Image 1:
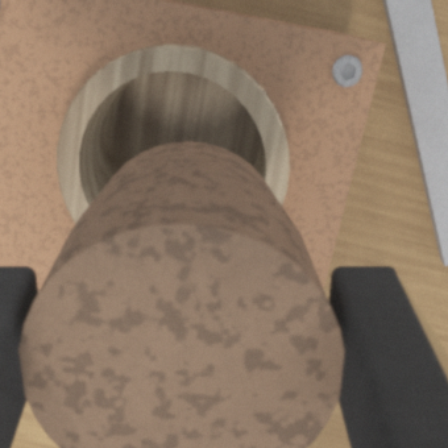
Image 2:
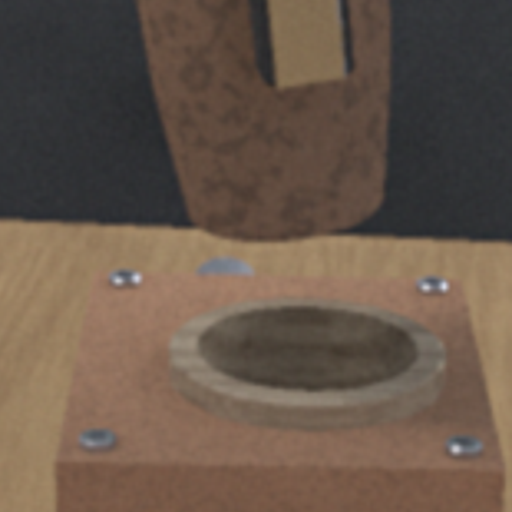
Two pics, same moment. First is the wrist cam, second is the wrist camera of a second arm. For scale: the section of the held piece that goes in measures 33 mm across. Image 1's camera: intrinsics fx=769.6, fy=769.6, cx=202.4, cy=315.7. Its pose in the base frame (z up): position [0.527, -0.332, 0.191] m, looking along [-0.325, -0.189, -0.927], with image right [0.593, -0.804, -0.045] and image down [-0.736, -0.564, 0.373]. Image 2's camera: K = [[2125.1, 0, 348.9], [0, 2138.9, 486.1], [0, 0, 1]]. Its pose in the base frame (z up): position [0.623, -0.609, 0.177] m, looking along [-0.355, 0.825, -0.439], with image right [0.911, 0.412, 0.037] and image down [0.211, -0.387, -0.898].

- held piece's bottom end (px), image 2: [286, 202]
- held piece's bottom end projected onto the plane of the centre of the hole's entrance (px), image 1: [196, 195]
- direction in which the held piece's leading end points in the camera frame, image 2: [0.09, 0.86, 0.50]
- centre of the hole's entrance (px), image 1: [172, 169]
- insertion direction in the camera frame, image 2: [-0.04, 0.90, 0.44]
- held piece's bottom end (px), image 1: [188, 232]
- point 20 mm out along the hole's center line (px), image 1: [161, 195]

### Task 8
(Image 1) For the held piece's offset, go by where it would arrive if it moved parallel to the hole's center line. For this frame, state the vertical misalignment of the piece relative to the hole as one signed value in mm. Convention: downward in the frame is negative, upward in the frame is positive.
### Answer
-4.7 mm

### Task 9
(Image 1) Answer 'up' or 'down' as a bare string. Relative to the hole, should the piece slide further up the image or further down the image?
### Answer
up
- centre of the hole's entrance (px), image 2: [307, 346]

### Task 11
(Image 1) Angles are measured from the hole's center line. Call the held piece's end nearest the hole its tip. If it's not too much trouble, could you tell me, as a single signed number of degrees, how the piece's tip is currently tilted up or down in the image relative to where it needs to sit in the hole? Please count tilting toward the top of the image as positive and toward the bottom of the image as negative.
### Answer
+8°

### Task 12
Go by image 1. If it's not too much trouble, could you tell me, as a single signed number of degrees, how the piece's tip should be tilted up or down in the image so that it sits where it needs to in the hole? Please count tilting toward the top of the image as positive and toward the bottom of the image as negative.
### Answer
-8°
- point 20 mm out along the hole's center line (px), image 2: [311, 219]
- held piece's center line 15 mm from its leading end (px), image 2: [275, 102]
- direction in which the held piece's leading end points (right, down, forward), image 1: [0.00, -0.50, 0.87]
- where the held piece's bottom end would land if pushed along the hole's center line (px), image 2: [282, 359]
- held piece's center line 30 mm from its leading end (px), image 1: [183, 335]

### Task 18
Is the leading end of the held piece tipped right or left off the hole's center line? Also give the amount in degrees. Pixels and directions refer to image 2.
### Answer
right, 7 degrees
